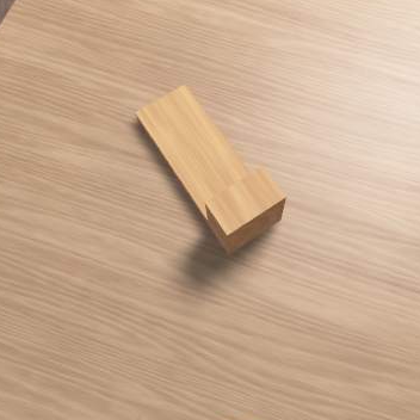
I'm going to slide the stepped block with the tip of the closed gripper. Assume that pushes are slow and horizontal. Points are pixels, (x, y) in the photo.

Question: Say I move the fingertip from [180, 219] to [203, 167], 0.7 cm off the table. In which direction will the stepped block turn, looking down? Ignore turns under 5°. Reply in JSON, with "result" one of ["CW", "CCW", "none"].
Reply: {"result": "CW"}
